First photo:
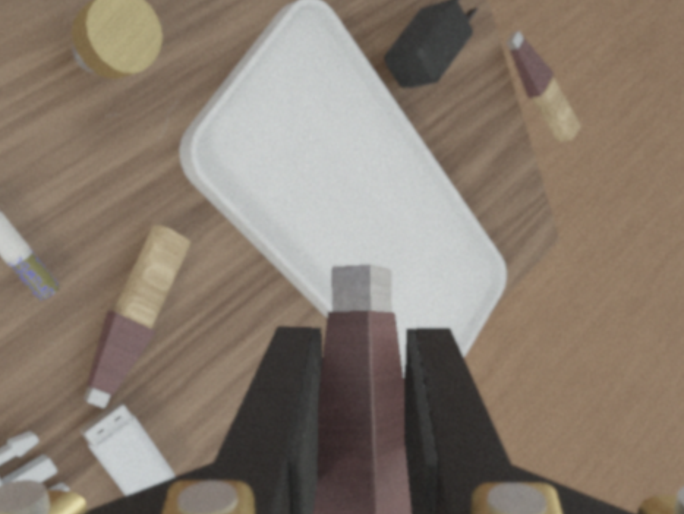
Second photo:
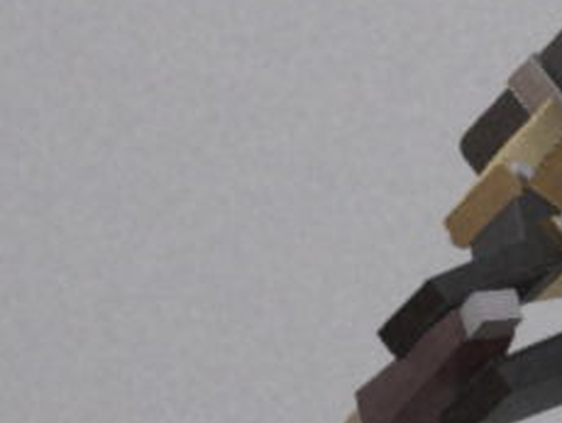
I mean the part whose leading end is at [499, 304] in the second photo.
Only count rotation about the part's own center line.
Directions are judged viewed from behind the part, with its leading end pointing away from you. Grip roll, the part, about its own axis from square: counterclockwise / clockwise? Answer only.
counterclockwise
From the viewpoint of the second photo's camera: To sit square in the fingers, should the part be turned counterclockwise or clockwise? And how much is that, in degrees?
counterclockwise, 22°
